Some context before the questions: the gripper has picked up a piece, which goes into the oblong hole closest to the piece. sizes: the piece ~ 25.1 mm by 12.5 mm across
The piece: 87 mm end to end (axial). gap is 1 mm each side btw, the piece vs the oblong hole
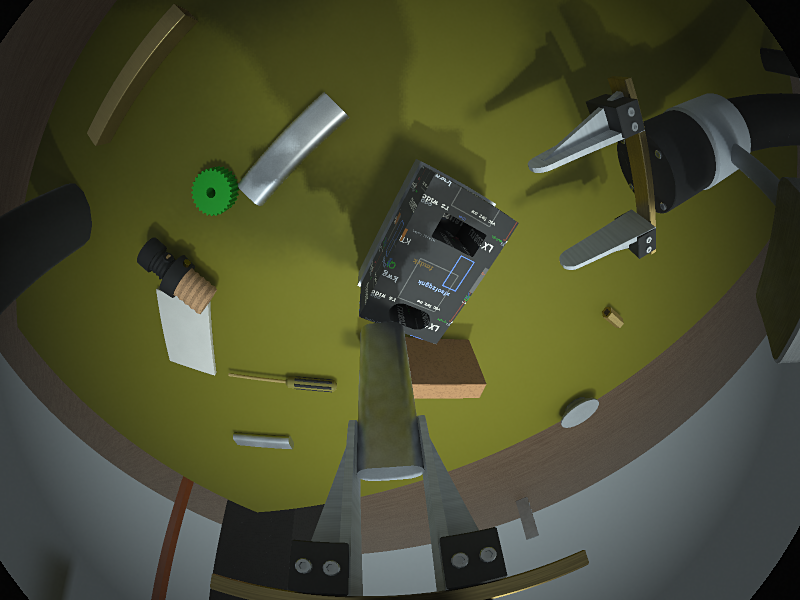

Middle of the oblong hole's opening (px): (409, 317)
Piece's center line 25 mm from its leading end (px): (383, 361)
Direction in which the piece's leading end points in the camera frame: [-0.05, -0.54, 0.84]
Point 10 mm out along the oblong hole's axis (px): (411, 326)
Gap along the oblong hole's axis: 11.1 mm
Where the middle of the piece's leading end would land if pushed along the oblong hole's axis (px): (381, 320)
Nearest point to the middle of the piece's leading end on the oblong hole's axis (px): (411, 328)
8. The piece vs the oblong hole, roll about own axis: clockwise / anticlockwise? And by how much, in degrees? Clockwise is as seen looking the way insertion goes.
29 deg anticlockwise
